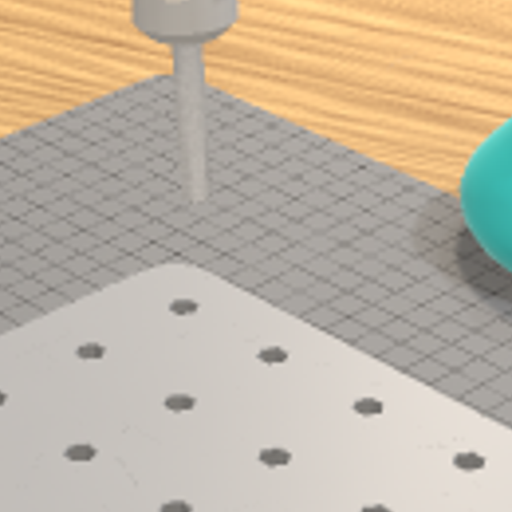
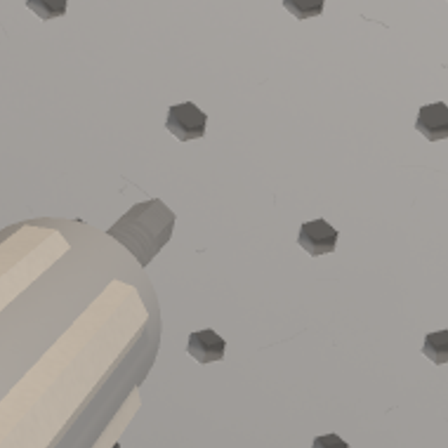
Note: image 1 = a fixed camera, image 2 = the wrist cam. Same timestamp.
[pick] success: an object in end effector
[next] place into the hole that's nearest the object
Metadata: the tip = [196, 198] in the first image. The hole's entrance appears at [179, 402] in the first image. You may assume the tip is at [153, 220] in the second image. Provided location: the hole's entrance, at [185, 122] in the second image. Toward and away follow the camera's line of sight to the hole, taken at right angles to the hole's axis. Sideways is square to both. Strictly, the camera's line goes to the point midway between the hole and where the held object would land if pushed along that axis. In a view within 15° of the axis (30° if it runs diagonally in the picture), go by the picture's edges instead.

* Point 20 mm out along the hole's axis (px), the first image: [179, 315]
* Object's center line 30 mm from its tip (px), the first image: [187, 52]
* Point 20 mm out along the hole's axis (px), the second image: [163, 167]
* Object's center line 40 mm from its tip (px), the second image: [46, 330]
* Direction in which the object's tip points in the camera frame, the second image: [0.08, -0.23, 0.97]
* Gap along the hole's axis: 45.0 mm
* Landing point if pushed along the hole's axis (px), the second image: [206, 109]
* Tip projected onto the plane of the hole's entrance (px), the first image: [196, 397]
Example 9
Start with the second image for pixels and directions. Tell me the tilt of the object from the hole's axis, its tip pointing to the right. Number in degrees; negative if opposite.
6.5
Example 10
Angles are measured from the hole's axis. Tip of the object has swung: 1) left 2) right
2
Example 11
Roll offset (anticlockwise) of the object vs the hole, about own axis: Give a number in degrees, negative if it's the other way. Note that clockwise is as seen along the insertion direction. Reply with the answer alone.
-0.4
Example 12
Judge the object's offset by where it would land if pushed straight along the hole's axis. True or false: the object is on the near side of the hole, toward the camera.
True
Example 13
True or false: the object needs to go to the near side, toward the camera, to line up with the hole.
False
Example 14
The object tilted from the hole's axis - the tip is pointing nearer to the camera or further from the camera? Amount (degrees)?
Further, 4.2°
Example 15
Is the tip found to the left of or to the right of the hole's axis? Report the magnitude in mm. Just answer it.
Right, 1.9 mm
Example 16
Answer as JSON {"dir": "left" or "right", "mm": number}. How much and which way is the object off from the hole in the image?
{"dir": "right", "mm": 1.9}
